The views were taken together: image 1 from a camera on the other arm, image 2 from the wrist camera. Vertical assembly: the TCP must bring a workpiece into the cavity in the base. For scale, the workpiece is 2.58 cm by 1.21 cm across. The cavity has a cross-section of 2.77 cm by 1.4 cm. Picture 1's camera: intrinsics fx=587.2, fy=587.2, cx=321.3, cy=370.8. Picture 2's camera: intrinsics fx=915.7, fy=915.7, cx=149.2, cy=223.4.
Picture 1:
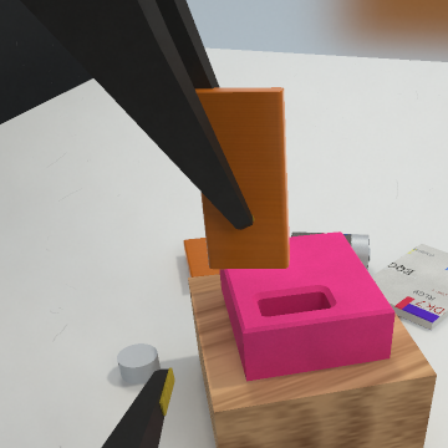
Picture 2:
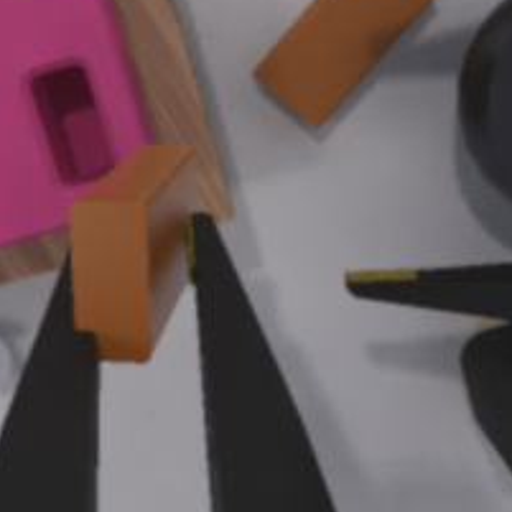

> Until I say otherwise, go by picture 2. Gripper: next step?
Swing the workpiece's tail end 8 degrees right, pivoting on its tip. Twist it 16 degrees counterclockwise, as seen from its tail end. Shift the workpiece 23.5 mm left and 12.6 mm up in the image. Then push it straight in.
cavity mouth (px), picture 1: (294, 300)
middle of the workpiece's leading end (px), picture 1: (250, 262)
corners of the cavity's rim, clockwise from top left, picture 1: (255, 295), (323, 286), (333, 305), (262, 314)
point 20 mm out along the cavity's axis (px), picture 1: (293, 254)
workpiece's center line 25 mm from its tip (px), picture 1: (244, 185)
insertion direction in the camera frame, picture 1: [-0.02, 0.78, 0.63]
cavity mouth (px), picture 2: (72, 127)
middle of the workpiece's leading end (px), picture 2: (168, 206)
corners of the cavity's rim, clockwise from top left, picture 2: (25, 79), (82, 61), (118, 175), (62, 191)
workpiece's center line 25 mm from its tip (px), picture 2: (144, 238)
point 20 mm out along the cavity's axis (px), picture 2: (60, 139)
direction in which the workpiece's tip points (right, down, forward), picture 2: [0.19, -0.25, 0.95]
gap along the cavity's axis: 28.9 mm
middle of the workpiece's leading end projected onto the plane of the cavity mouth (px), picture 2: (171, 181)
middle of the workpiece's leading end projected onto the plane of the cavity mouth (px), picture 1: (255, 334)
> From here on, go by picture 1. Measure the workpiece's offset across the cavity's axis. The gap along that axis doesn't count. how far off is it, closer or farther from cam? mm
closer, 22.0 mm
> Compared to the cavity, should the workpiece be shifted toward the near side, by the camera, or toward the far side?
Toward the far side, 22.0 mm.
